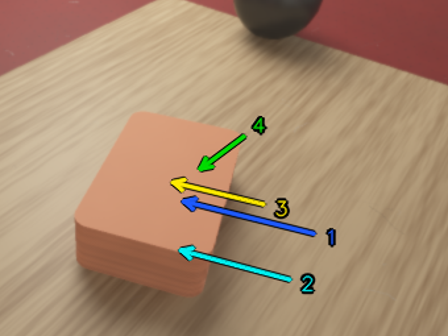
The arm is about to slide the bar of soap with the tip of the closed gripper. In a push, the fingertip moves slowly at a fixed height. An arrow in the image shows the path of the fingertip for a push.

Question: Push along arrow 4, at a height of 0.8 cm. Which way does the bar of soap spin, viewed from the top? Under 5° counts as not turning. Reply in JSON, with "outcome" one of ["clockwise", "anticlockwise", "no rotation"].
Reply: {"outcome": "no rotation"}

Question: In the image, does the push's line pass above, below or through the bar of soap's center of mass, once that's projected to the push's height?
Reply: Through it

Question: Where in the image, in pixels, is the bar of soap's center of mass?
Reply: (163, 193)

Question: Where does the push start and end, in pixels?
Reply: From (243, 136) to (200, 168)
